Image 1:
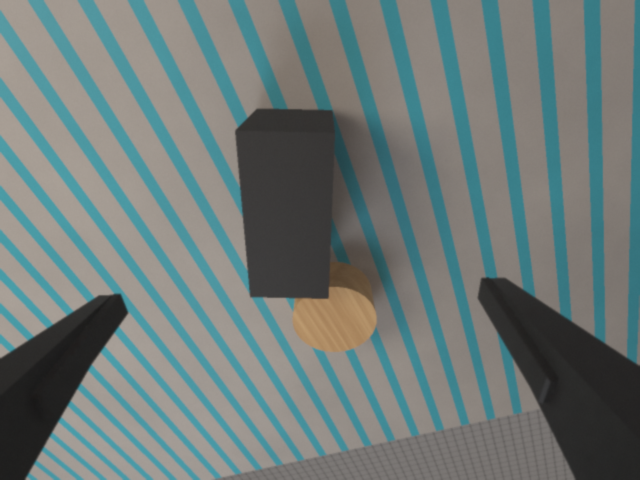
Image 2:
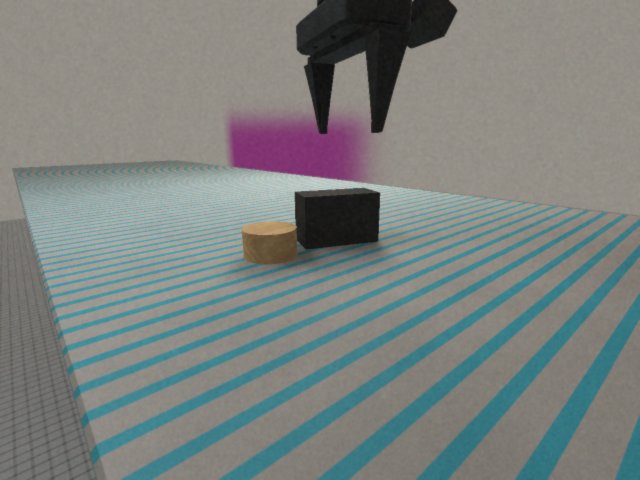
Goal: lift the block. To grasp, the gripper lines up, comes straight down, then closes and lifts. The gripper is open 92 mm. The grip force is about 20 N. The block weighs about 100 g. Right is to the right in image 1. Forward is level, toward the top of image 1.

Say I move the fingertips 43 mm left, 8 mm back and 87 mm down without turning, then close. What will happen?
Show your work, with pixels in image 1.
Open fingertips: (127, 201) and (317, 191)
Their height above the table: 11 mm
Way in: a finger hits the block at (320, 230).
Answer: A finger hits the block on the way in.

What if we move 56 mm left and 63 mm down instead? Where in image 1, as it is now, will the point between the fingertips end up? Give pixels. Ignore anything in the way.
(172, 200)

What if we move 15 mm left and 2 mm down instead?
(242, 290)

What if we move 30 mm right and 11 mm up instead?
(422, 324)

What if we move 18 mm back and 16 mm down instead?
(303, 309)

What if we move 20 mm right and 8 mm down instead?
(373, 277)

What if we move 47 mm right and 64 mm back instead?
(440, 446)

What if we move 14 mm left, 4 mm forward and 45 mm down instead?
(268, 209)

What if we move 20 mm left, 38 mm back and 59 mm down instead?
(265, 283)
